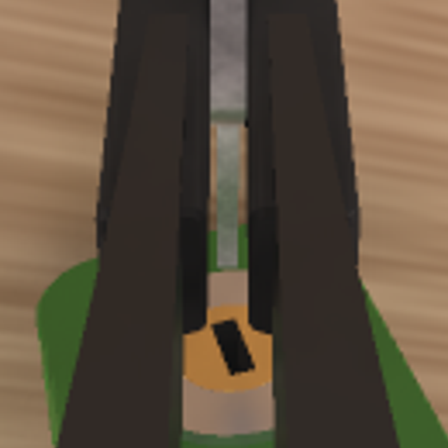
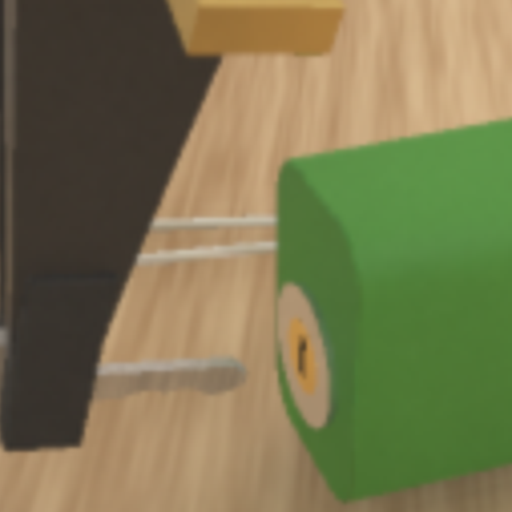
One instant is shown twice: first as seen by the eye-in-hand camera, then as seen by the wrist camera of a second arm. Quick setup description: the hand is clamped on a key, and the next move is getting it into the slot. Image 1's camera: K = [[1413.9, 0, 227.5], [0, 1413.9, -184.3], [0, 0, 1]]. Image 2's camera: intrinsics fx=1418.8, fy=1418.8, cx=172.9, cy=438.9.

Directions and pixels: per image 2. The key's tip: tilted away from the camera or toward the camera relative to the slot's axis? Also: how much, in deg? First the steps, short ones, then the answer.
If it were straight, the key would be seen about 76° from end-on
It's seen about 71° from end-on
Its tail end leans 76 - 71 = 5° toward the camera, so its tip points away from the camera
=> 5 deg away
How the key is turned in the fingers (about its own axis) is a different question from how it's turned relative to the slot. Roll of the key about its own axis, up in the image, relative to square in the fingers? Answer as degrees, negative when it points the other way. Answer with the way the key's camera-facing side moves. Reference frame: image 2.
0
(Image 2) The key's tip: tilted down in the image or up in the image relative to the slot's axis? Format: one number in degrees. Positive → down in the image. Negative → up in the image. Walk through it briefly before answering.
Tip at (244, 374)
20 mm back along its center line: (133, 381)
If it were straight, that would be at (133, 398)
The difference has a component of 16.4 px up in the image
At about 5.89 px/mm, that's 16.4 / 5.89 = 2.8 mm
Its tail end leans asin(2.8 / 20) = 8° that way, so its tip points down in the image
=> 8
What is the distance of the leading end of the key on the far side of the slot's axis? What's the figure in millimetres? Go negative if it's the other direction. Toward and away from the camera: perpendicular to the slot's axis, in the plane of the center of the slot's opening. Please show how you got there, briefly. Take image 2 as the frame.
Image 2: tip at (244, 374), slot at (302, 356)
Image 1: tip at (228, 258), slot at (232, 346)
Let g be the gap along the axis, d the offset away from image 2's camera, and s the offset downward in image 2
s ≈ 1.1 mm
In image 2 it looks 10.4 mm out along the axis: 0.96 g + 0.29 d = 10.4
In image 1 it looks 0.2 mm across the axis (right is positive): 0.64 d - 0.77 s = 0.2
Solving: g = 10.3 mm, d = 1.6 mm
=> 1.6
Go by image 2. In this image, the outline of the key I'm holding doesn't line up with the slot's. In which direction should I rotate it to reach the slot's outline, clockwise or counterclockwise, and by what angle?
Counterclockwise, 16°.
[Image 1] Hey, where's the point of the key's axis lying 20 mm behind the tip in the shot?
(228, 120)
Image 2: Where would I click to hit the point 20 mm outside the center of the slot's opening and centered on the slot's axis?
(192, 379)
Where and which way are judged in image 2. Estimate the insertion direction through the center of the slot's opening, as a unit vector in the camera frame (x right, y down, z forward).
[0.96, -0.21, 0.19]
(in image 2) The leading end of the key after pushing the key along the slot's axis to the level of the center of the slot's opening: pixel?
(301, 362)
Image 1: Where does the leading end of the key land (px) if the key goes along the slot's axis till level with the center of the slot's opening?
(233, 334)
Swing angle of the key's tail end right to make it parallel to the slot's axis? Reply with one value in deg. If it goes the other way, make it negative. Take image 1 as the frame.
-3
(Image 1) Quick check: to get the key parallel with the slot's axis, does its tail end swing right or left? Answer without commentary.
Left
